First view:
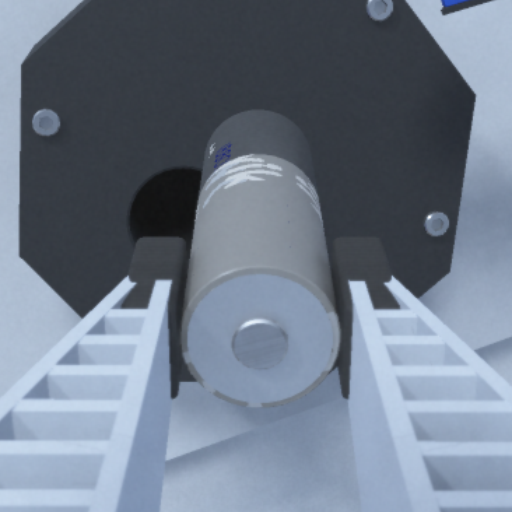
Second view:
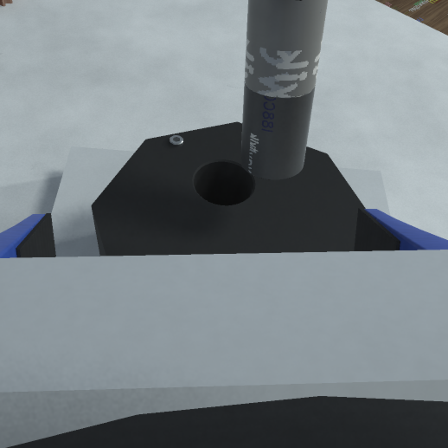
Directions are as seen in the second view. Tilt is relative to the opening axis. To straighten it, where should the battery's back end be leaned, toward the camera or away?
It should be leaned toward the camera.
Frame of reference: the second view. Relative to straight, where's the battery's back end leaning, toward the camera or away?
It's leaning away from the camera.
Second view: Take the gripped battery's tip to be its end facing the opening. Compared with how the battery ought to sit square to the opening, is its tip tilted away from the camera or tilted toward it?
Toward it
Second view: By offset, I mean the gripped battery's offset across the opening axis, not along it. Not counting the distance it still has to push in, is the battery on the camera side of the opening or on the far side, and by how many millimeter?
On the camera side, 13.8 mm.
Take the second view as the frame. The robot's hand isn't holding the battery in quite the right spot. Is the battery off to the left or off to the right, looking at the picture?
It's off to the right.
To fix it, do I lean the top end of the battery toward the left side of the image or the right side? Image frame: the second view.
Right side
